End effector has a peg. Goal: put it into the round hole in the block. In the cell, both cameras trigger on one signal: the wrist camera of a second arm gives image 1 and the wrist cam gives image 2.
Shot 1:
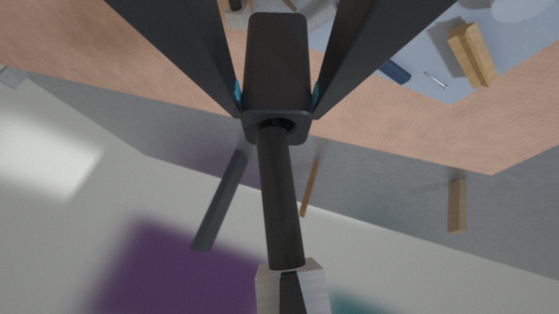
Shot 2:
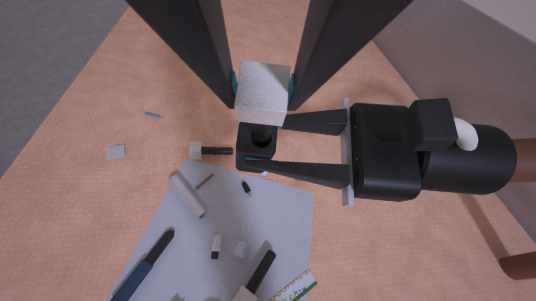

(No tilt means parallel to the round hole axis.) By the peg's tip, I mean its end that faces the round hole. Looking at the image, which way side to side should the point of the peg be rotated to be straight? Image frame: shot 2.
Left
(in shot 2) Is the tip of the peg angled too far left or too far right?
Too far right
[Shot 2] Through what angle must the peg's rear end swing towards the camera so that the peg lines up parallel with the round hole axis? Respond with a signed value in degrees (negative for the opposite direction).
-9
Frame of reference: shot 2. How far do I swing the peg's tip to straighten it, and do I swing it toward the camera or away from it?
9°, toward the camera
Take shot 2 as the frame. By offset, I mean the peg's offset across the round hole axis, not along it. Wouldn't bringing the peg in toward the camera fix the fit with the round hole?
Yes
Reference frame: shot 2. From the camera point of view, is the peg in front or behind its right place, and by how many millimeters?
Behind, 4 mm
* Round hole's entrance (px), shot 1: (278,128)
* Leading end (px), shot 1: (270,130)
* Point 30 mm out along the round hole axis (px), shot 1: (277,177)
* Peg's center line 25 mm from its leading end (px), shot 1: (275,171)
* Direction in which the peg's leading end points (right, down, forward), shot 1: [-0.12, -0.95, 0.28]
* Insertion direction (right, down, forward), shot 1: [0.01, -0.92, 0.38]
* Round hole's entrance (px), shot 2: (261,138)
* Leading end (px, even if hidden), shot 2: (261,133)
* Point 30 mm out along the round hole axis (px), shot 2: (265,125)
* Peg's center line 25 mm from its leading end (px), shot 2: (262,125)
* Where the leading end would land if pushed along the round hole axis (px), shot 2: (261,134)
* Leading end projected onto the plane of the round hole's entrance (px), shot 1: (270,128)
